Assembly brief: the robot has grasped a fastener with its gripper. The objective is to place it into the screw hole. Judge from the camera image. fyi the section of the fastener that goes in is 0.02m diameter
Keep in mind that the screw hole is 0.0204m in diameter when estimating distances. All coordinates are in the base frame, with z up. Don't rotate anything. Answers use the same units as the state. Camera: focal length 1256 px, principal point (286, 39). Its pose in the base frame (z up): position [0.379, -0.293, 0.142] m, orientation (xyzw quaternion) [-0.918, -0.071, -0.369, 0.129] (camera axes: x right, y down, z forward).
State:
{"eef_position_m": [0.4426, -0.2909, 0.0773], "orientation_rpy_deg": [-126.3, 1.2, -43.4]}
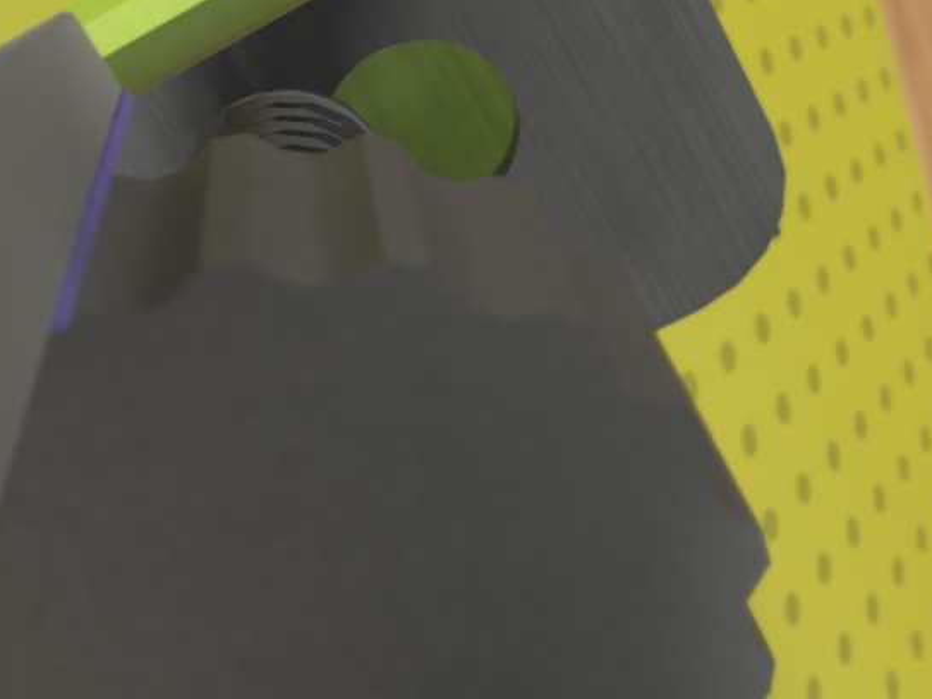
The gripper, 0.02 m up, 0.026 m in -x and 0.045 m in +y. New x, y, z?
[0.4166, -0.2459, 0.0973]

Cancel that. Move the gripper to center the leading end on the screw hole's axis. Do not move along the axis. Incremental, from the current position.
[0.0102, 0.0010, 0.0098]
